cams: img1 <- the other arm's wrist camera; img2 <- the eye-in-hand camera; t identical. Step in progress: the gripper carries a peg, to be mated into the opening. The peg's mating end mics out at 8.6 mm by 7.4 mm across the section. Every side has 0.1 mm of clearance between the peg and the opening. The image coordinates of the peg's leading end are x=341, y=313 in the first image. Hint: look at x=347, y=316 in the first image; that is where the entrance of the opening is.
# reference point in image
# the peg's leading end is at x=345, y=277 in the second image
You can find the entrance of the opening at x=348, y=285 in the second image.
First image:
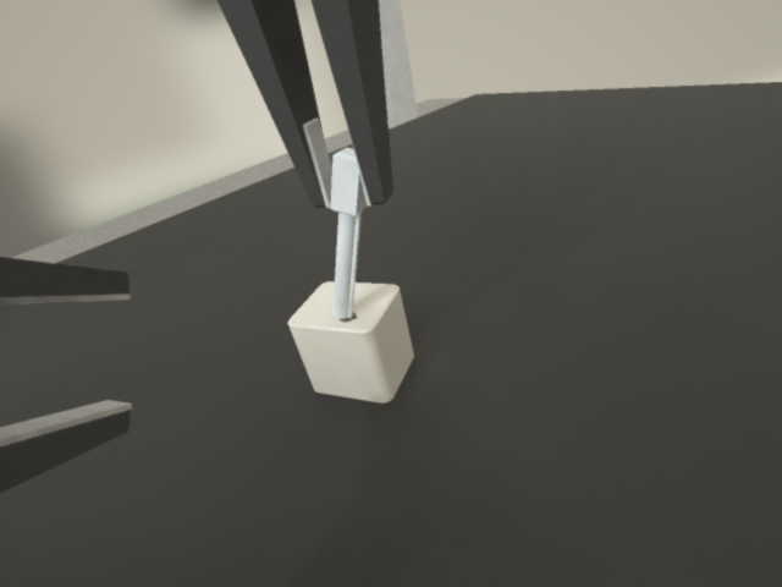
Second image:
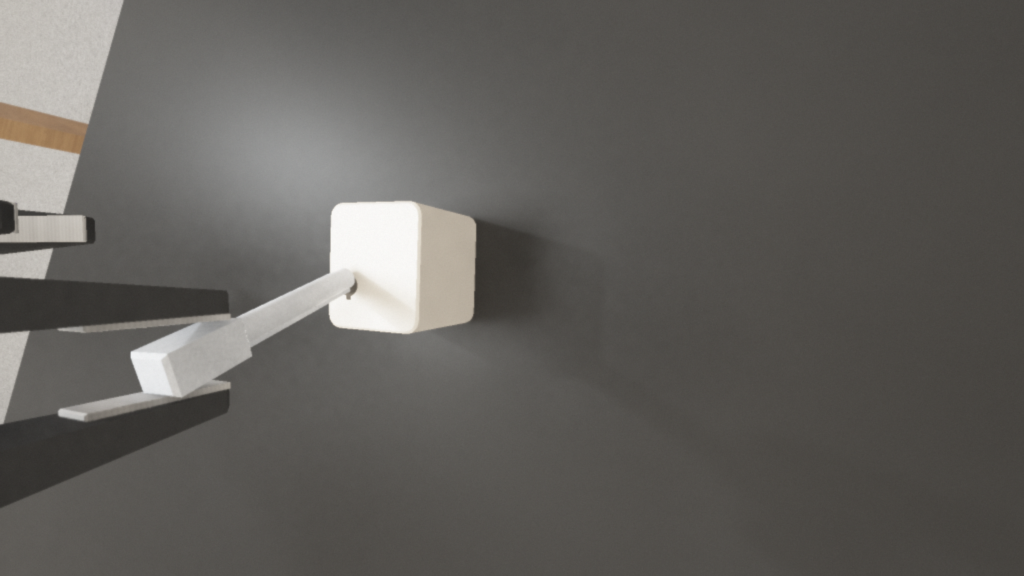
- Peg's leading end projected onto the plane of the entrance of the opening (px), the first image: x=342, y=316
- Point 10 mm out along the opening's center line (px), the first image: x=341, y=298
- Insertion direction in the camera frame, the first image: [0.20, 0.83, 0.52]
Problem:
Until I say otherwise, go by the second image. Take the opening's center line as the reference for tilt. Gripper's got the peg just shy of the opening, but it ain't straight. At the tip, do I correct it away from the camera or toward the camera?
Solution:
Toward
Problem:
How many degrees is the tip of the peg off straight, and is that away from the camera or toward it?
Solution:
5°, away from the camera
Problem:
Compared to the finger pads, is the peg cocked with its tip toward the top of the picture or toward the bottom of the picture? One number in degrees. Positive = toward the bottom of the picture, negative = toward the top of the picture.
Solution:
-17
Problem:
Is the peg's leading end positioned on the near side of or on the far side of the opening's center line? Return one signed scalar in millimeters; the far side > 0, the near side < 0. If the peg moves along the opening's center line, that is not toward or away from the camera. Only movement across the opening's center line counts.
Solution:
0.0
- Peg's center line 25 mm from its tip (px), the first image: x=344, y=264
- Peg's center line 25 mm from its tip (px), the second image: x=296, y=302
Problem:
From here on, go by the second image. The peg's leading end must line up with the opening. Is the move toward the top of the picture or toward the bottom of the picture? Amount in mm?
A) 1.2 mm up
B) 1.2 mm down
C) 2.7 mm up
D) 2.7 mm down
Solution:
D
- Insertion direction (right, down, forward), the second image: [0.37, -0.02, 0.93]
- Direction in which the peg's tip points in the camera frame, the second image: [0.27, -0.32, 0.91]
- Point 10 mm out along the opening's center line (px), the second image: x=328, y=286
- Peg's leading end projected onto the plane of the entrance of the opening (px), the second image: x=348, y=277
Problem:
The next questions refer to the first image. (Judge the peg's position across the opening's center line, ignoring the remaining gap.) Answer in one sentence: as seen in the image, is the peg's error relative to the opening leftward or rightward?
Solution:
Its error is leftward.
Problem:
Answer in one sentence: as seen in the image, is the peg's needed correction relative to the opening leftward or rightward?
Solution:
Its needed correction is rightward.
